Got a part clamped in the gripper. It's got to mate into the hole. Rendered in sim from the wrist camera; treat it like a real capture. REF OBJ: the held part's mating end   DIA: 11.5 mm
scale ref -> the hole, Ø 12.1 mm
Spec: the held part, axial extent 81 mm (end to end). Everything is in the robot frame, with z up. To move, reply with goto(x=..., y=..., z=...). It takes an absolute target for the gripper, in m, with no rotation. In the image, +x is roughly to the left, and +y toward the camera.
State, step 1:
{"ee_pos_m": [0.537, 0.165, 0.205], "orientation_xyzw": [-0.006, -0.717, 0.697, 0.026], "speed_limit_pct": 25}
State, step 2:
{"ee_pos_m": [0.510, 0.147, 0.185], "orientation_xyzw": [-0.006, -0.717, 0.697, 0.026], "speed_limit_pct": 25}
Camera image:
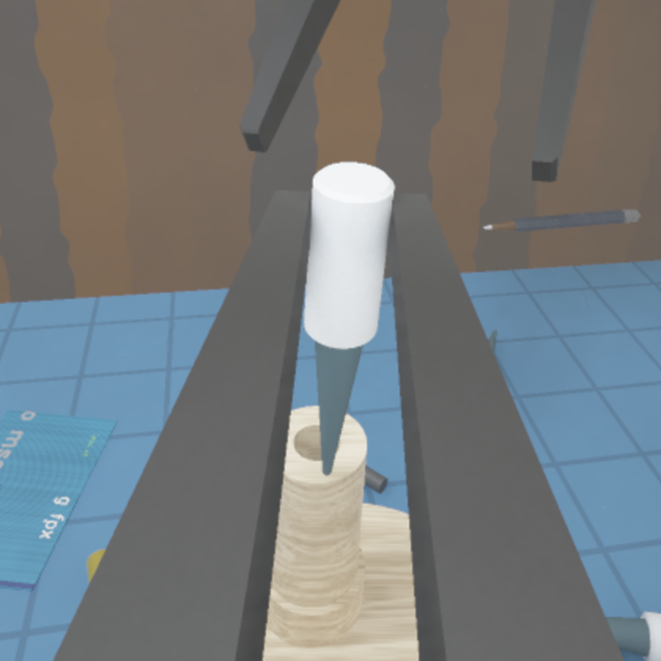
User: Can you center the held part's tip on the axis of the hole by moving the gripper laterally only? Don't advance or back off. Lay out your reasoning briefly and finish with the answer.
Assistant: Now at [0.510, 0.147, 0.185]
Move by [0.003, -0.010, 0.000]
x: 0.510 + 0.003 = 0.513
y: 0.147 - 0.010 = 0.137
z: 0.185 + 0.000 = 0.185
So: goto(x=0.513, y=0.137, z=0.185)
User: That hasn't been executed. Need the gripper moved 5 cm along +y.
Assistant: goto(x=0.510, y=0.197, z=0.185)
